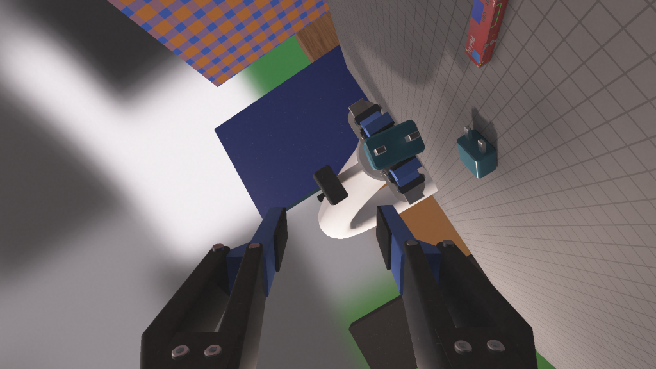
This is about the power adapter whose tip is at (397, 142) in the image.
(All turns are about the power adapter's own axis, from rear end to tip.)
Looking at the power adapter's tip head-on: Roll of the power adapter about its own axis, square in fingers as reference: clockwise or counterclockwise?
clockwise

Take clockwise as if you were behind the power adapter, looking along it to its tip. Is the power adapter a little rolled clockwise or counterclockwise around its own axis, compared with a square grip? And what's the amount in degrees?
9° counterclockwise

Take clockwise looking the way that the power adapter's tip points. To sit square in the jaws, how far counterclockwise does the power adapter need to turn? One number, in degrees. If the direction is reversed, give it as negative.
-9

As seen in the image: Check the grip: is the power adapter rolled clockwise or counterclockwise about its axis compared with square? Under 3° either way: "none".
clockwise
